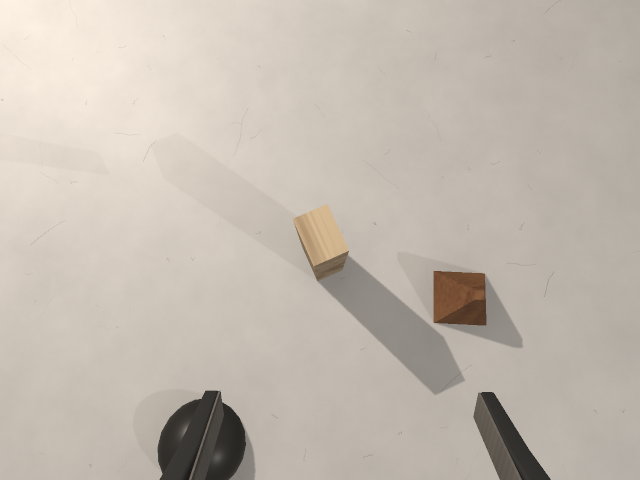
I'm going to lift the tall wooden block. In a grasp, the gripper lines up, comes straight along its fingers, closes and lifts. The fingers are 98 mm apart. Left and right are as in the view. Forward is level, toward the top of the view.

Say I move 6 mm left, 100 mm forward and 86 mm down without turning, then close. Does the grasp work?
Yes

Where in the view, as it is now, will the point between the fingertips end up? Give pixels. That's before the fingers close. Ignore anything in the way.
(329, 213)

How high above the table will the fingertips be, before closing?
103 mm
